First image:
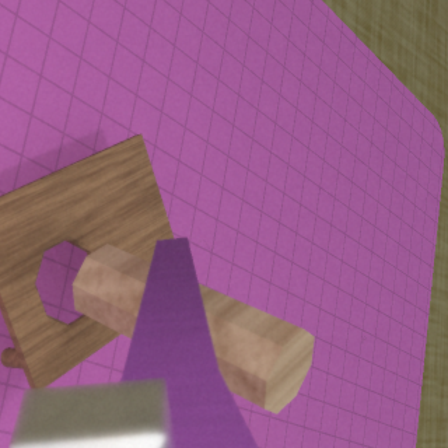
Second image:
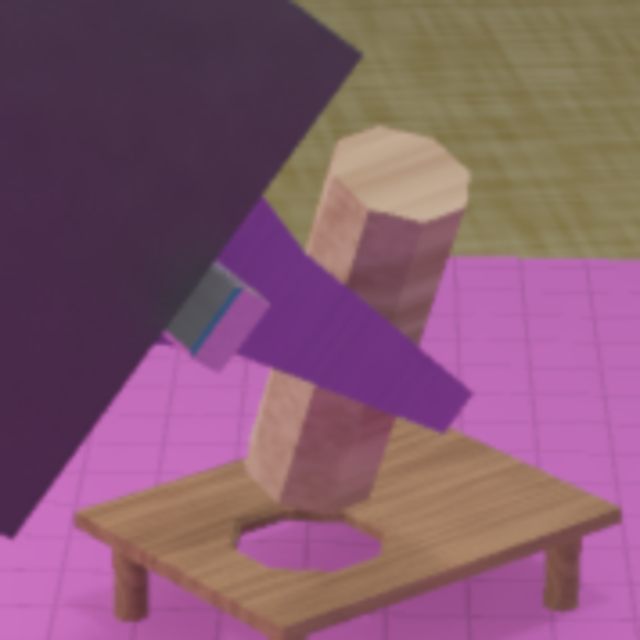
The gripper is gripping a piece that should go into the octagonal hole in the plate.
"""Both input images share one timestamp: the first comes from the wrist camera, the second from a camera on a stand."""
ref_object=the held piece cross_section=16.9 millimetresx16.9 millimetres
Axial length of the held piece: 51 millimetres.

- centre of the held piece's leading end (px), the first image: [99, 280]
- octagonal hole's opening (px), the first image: [71, 282]
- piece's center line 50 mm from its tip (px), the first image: [284, 369]
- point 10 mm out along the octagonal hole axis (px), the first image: [99, 281]
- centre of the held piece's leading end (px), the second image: [309, 467]
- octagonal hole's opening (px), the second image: [309, 536]
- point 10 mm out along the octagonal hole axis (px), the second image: [310, 468]
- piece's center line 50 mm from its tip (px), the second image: [399, 181]
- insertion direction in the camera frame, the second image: [0.00, 0.92, 0.39]
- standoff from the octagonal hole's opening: 10 mm
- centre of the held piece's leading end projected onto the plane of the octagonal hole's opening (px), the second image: [308, 536]
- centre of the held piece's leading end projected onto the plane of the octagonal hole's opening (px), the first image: [71, 281]
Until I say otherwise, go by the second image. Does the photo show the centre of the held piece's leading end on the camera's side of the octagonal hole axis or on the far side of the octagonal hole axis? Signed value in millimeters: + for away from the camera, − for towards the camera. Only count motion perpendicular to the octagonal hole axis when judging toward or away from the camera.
0
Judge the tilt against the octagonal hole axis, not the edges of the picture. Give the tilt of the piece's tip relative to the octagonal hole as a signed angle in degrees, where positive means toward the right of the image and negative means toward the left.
-12°
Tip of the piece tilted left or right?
Left
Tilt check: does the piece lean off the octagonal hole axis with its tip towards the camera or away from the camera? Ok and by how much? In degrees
away, 19°
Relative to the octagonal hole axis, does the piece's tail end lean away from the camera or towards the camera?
towards
